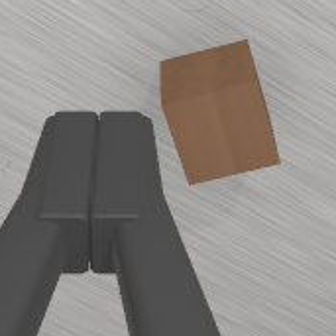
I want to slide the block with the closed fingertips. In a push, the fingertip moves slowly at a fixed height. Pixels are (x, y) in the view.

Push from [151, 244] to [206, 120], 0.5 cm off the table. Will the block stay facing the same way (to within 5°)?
No.
